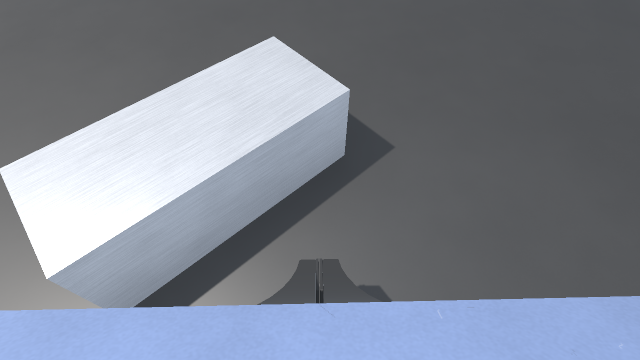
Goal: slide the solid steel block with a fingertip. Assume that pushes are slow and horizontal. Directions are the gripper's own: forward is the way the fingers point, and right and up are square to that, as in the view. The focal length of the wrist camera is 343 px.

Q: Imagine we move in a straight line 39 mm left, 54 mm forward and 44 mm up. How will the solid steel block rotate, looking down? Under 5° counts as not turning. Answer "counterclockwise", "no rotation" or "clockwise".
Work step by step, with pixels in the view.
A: The push goes from [319, 268] to [235, 132].
In the view, it goes mostly up.
The center of mass is at [205, 160]. Projected to the push's height, it's at [202, 154].
The push's line passes right of the center of mass.
Pushing up, right of the center of mass, turns it counterclockwise.
Answer: counterclockwise
